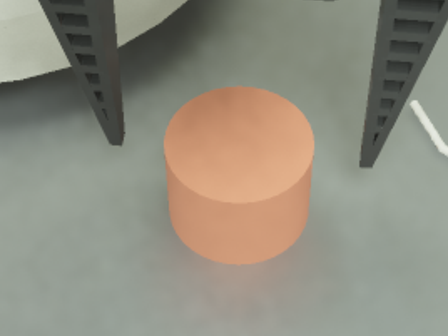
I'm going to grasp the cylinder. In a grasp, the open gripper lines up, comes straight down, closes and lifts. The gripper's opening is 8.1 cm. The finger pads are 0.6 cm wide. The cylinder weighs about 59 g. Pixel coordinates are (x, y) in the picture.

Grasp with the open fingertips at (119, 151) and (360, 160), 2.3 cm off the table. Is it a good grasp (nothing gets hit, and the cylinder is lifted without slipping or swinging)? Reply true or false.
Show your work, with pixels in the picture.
Way in: clear.
The fingers overlap it by 1.2 cm from their tips.
Width at the pads: 4.8 cm
Once gripped, the pads press on it head-on.
Weight: about 59 g
Center of mass: (239, 175), 0.4 cm horizontally from the middle of where it's gripped
The pads can hold that.
Answer: true
